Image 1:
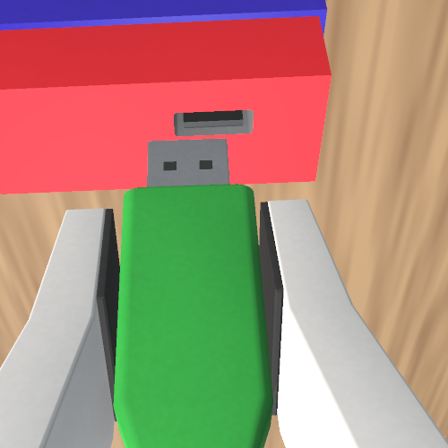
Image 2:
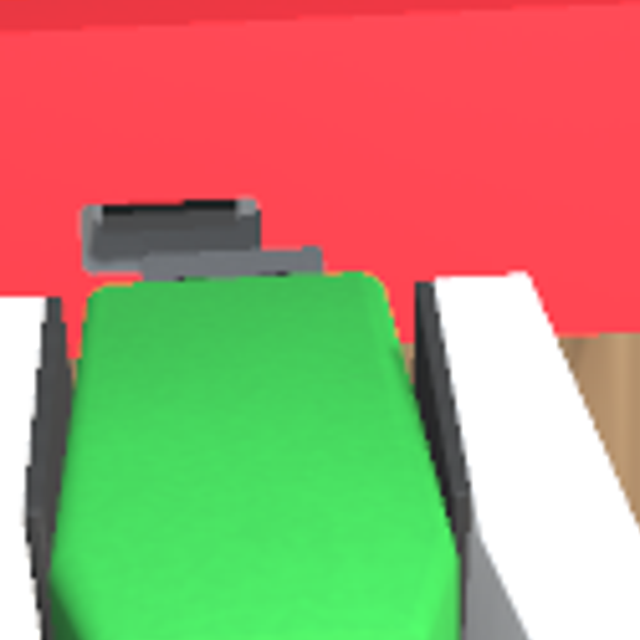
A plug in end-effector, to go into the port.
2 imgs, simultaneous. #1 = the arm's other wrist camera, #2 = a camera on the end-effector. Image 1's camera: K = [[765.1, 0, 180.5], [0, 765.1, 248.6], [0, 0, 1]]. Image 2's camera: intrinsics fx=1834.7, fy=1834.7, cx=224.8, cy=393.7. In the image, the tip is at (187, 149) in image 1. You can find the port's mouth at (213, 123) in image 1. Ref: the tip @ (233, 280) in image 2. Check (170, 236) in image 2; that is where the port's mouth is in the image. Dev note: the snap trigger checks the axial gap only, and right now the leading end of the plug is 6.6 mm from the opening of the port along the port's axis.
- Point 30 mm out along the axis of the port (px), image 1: (223, 277)
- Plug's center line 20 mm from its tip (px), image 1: (190, 251)
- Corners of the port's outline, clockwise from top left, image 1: (173, 113), (253, 109), (252, 133), (174, 136)
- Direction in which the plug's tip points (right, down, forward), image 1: [-0.01, -0.78, 0.62]
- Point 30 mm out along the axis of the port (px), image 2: (160, 409)
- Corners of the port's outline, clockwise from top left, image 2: (78, 205), (259, 197), (262, 267), (83, 275)
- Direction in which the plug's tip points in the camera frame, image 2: [-0.02, -0.42, 0.91]
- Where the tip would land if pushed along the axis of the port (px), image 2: (231, 249)
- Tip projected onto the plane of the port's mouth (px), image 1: (186, 119)

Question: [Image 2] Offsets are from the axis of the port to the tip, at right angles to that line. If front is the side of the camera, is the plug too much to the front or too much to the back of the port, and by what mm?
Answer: Too much to the back, 0.9 mm.

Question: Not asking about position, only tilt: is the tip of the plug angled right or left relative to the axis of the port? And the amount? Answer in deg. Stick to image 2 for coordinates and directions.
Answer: 1° left

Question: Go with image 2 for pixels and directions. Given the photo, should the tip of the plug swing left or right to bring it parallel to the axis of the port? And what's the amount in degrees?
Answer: 1° right

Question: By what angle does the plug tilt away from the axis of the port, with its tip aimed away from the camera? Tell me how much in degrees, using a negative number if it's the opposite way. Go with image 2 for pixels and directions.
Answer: -1

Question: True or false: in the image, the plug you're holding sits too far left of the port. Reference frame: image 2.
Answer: False

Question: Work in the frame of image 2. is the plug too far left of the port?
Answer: no

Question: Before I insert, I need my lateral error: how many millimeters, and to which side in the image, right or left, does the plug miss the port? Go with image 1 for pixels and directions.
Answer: 4.2 mm, left

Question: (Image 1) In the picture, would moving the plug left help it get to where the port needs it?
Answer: No
